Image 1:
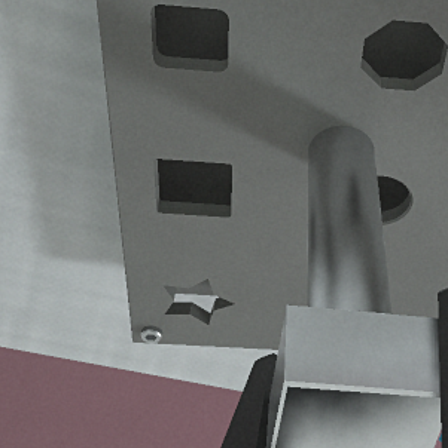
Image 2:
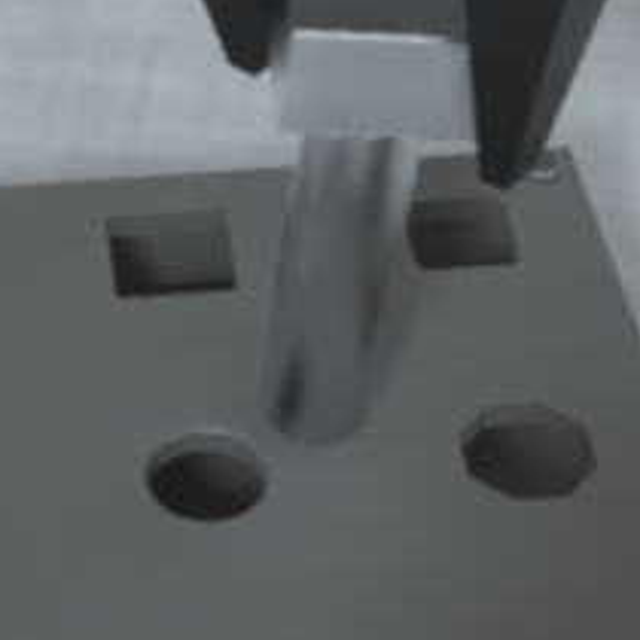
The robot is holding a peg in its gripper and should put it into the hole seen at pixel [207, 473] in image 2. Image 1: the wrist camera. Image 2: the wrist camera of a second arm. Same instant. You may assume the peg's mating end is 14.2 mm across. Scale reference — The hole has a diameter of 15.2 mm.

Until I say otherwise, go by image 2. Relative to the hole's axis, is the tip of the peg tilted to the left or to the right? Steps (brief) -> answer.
Tip at (312, 404)
50 mm back along its center line: (366, 104)
If it were straight, that would be at (327, 100)
The difference has a component of 39.5 px to the right
At about 8.72 px/mm, that's 39.5 / 8.72 = 4.5 mm
Its back end leans asin(4.5 / 50) = 5° that way, so its tip points to the left
So: Left
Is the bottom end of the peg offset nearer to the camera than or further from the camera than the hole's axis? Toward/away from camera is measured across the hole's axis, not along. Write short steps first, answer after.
Image 2: tip at (312, 404), hole at (207, 473)
Image 1: tip at (341, 152), hole at (377, 201)
Let g be the gap along the axis, d the offset away from image 2's camera, and s the offset to the right in image 2
s ≈ 13.0 mm
In image 2 it looks 9.1 mm out along the axis: 0.68 g + 0.73 d - 0.02 s = 9.1
In image 1 it looks -10.8 mm out along the axis: 0.71 g - 0.22 d - 0.66 s = -10.8
Solving: g = 0.7 mm, d = 12.2 mm
So: Further
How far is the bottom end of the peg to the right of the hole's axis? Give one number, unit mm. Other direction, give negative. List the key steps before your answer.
Tip at (312, 404), hole at (207, 473)
Gap along the axis ≈ 0.8 mm
Pushed straight in, it lands at (312, 408)
Its miss has a component of 102.9 px to the right
Scale that way ≈ 7.9 px/mm
Offset = 102.9 / 7.9 = 13.0 mm
So: 13.0
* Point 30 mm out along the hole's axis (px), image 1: (383, 309)
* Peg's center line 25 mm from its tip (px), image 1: (345, 232)
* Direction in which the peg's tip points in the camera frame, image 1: [-0.04, -0.55, 0.83]
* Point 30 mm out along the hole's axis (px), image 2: (209, 298)
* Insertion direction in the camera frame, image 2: [0.04, 0.78, 0.62]
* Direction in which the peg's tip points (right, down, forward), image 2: [-0.05, 0.77, 0.63]
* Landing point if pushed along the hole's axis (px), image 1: (341, 150)
